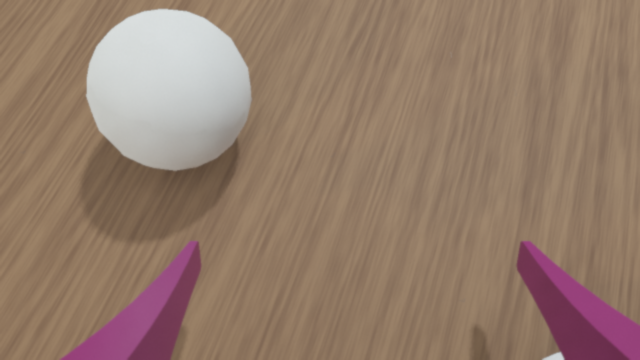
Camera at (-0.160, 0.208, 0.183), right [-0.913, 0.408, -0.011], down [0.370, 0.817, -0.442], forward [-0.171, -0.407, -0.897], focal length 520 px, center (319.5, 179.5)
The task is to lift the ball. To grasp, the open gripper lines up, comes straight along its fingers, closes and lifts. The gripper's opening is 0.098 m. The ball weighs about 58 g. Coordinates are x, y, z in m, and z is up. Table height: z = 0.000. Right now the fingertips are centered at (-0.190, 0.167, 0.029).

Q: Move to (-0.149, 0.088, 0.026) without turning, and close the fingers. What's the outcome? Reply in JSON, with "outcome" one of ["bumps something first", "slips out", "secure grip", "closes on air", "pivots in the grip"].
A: {"outcome": "secure grip"}
